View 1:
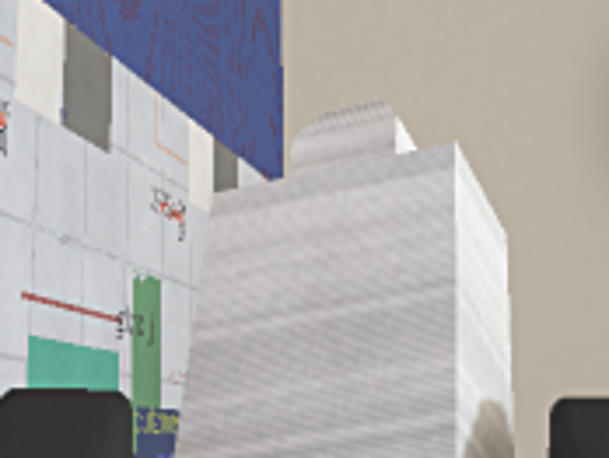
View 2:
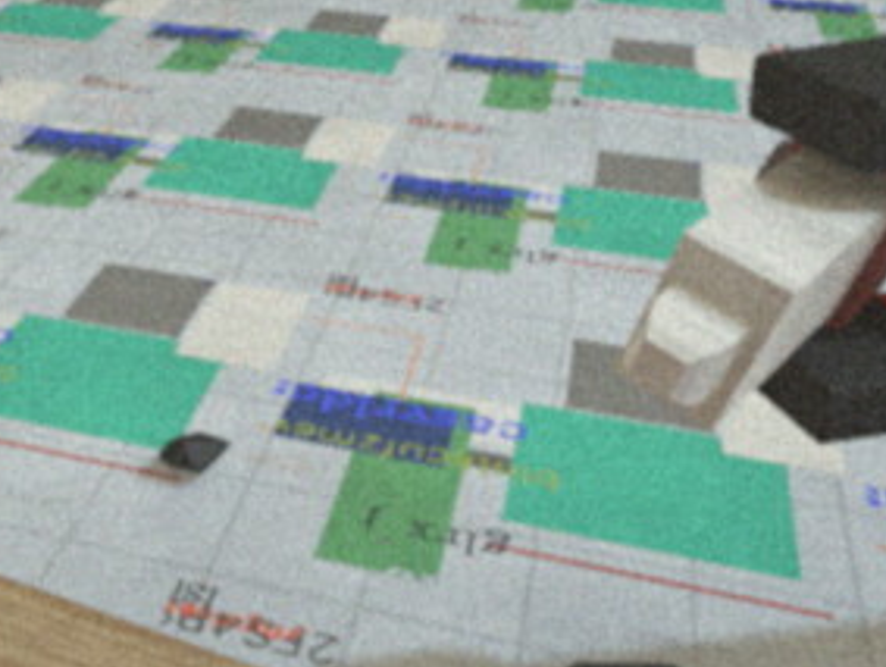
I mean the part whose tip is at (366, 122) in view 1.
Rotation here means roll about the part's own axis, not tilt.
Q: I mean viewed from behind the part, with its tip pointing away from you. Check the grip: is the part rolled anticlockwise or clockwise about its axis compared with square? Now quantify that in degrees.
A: 20° anticlockwise
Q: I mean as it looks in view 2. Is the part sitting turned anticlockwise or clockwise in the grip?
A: Clockwise
